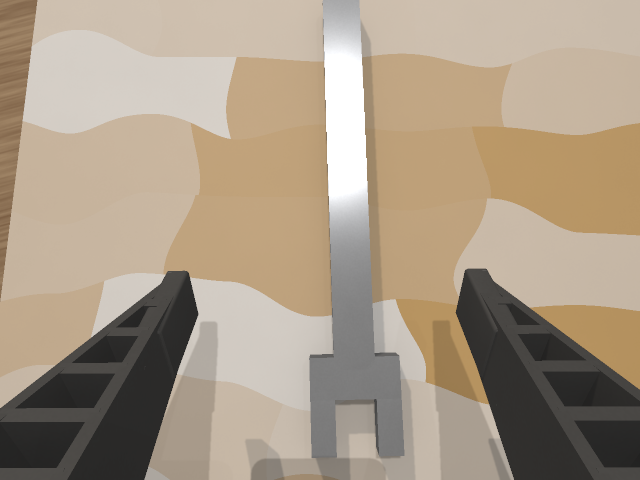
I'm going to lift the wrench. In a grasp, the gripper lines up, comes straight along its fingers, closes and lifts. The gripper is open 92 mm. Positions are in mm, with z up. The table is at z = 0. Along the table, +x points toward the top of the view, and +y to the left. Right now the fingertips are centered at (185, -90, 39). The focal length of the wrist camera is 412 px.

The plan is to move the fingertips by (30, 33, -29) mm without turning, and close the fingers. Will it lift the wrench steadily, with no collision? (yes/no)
no

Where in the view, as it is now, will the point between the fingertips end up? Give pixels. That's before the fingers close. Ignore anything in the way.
(249, 222)
